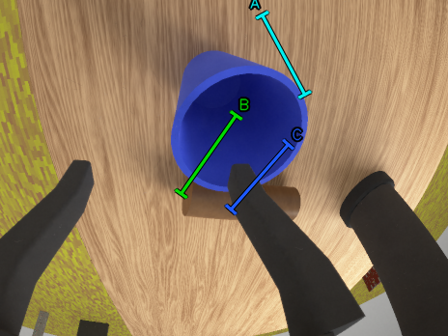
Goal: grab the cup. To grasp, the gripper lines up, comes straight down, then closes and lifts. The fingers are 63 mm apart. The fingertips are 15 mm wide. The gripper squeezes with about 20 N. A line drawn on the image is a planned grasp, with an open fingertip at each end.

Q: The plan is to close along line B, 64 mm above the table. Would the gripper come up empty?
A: No
